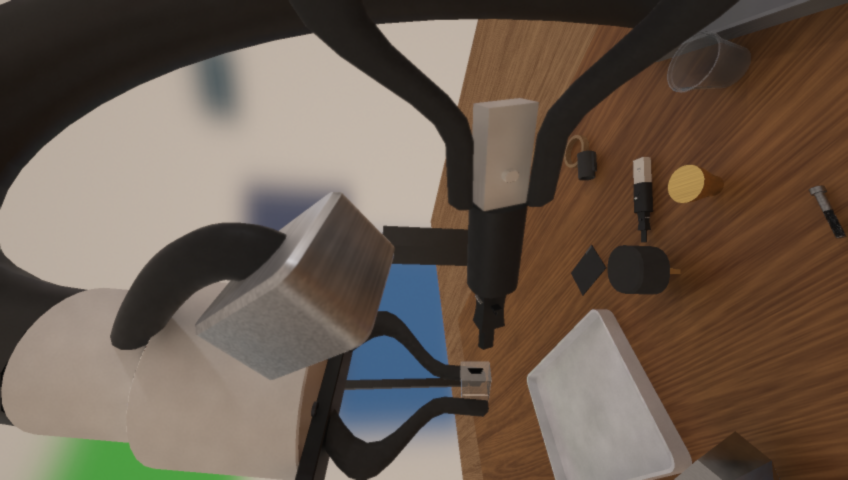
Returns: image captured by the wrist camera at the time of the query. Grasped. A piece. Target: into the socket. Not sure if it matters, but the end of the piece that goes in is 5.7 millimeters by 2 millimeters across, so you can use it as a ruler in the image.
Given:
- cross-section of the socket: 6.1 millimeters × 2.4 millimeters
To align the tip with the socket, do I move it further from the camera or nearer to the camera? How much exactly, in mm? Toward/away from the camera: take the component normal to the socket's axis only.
1 mm further
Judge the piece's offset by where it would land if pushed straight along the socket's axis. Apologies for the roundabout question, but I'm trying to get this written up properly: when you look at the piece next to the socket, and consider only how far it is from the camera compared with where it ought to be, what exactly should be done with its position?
Move it farther from the camera
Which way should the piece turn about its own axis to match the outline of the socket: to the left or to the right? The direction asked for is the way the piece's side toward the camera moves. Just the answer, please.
left
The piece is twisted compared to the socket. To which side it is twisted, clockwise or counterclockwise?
Counterclockwise
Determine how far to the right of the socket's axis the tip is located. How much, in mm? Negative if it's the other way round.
3
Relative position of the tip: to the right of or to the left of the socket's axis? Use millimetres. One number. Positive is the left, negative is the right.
-3
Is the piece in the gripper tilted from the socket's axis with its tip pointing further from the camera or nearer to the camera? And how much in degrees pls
11° nearer
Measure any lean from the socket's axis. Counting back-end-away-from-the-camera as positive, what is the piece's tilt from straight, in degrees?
11 degrees
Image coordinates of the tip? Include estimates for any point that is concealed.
[486, 346]
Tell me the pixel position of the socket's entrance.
[475, 370]
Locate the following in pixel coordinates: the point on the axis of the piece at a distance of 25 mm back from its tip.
[491, 290]
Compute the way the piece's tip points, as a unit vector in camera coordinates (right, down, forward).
[0.06, 0.86, 0.51]
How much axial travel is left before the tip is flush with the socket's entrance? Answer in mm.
22 mm
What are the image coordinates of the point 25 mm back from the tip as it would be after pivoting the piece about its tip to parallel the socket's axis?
[490, 302]
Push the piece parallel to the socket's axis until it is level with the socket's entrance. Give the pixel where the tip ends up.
[484, 375]
